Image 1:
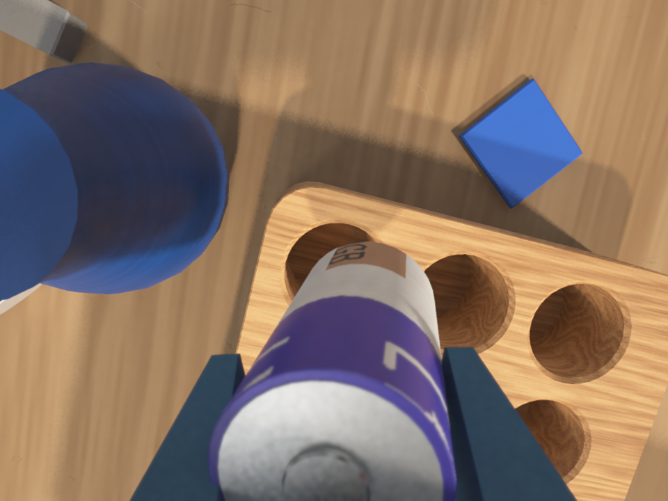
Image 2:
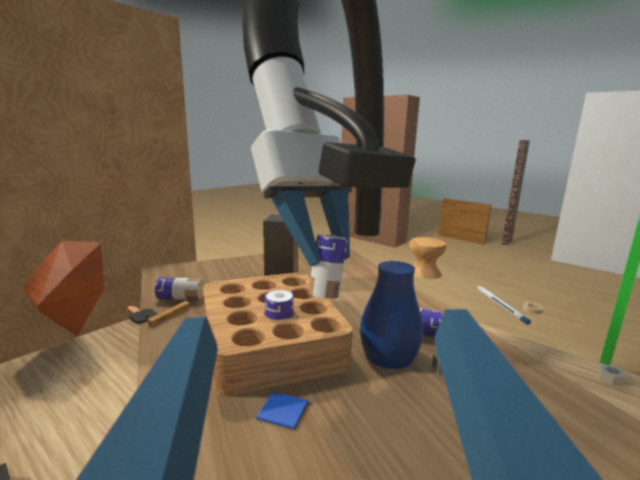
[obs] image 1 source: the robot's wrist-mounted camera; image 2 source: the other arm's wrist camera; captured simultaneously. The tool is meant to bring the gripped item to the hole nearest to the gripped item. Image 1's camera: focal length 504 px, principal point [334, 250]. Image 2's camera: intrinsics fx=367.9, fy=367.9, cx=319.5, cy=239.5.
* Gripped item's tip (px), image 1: [367, 304]
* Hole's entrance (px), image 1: [336, 275]
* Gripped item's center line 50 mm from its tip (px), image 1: [327, 483]
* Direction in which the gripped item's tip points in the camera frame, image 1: [0.15, -0.27, 0.95]
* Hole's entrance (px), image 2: [326, 324]
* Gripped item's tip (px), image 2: [323, 295]
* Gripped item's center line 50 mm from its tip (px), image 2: [332, 236]
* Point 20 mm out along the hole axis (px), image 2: [327, 303]
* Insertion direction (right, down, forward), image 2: [-0.02, 0.96, 0.28]
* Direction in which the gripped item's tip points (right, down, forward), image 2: [-0.14, 0.99, 0.07]
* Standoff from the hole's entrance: 28.9 mm
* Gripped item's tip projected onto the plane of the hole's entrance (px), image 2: [322, 325]
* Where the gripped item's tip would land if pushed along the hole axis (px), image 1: [352, 273]

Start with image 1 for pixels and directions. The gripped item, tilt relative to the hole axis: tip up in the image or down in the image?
Up

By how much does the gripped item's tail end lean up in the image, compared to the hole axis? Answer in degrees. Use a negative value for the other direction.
-6

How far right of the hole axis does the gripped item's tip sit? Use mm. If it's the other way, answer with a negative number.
4.0

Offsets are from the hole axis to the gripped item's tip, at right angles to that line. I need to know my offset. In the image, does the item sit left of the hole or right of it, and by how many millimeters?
Right of it, 4.0 mm

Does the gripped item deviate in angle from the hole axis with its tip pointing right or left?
Right

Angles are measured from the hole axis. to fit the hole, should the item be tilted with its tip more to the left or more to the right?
left
